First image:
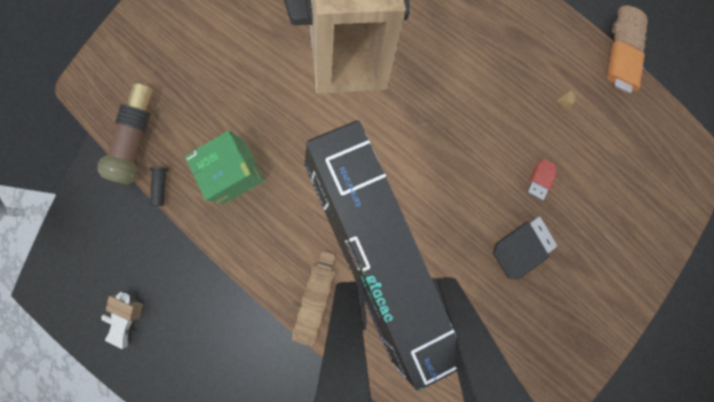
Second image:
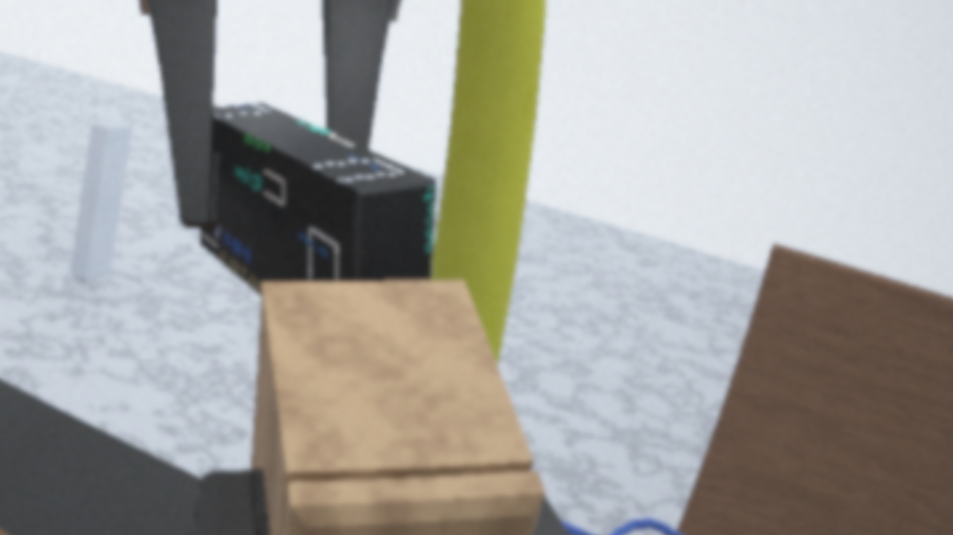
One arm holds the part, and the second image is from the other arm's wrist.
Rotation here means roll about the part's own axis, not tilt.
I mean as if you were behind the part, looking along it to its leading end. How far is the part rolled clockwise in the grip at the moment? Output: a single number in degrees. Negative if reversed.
+2
